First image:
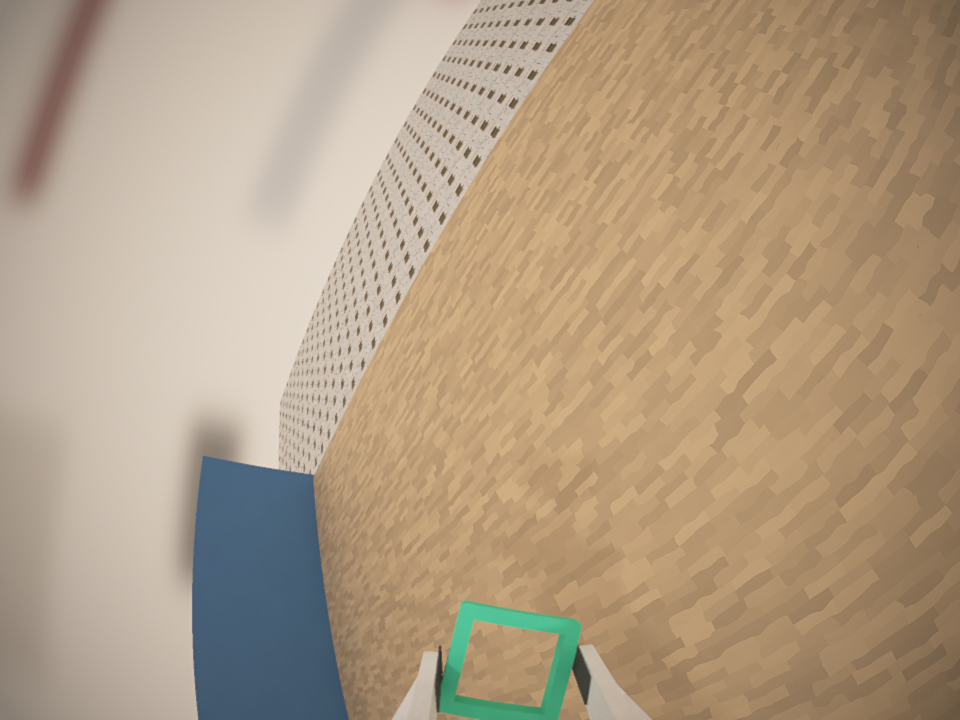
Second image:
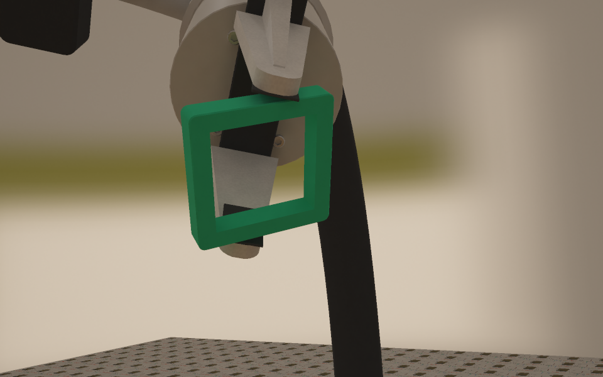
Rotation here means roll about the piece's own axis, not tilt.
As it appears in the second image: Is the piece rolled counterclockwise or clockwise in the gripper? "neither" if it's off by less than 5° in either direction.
counterclockwise
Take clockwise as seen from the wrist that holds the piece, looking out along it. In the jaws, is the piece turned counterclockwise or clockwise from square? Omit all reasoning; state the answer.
clockwise
